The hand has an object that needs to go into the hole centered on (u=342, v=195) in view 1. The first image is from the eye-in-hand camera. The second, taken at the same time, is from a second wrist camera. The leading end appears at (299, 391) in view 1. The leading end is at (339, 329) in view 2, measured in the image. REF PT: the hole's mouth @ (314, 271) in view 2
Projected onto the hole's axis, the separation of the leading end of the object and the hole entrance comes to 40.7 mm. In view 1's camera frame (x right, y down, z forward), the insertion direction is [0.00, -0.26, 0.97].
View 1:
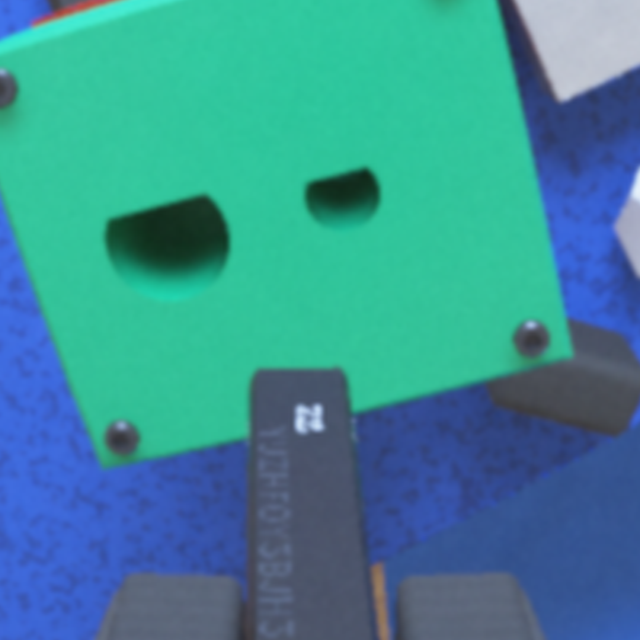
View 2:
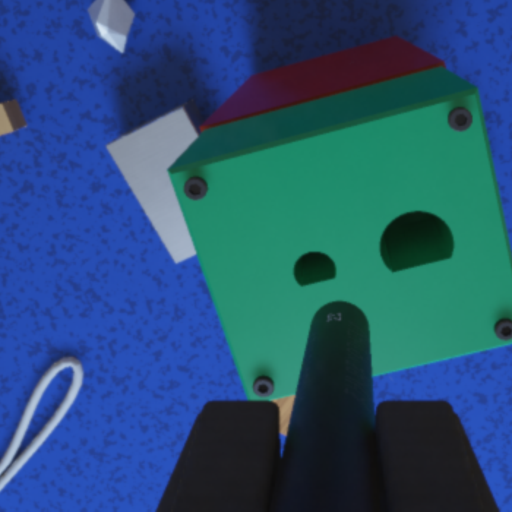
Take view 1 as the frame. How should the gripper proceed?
Tilt the object's back end 3° left and 11° toward the camera, pivoting on its leading end. Turn it 15° counterclockwise, as seen from its back end. Shift the object 0.0051 m right and 0.0087 m toward the camera. Then guide it straight in.
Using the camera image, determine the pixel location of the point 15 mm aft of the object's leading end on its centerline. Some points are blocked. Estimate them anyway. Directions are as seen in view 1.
(304, 495)
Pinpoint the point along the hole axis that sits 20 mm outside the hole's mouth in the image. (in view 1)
(346, 241)
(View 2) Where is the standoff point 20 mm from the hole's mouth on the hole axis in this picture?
(312, 314)
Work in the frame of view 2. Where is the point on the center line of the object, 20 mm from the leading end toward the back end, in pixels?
(335, 383)
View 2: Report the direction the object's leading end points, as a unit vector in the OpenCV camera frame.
[0.05, -0.07, 1.00]
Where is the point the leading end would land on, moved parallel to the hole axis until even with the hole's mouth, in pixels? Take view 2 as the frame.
(336, 236)
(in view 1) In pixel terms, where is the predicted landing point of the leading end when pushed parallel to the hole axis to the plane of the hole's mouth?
(304, 257)
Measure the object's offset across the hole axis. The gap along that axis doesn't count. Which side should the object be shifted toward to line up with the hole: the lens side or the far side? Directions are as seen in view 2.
the far side
